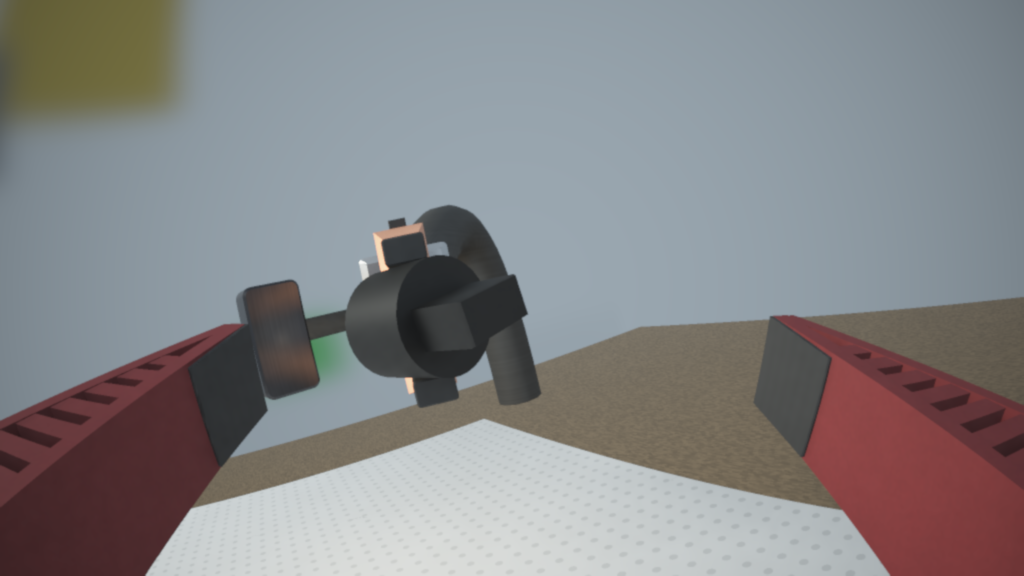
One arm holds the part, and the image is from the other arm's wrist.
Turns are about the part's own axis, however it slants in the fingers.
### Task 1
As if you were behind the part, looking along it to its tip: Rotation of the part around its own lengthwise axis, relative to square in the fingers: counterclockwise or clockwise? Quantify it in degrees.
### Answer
9° clockwise
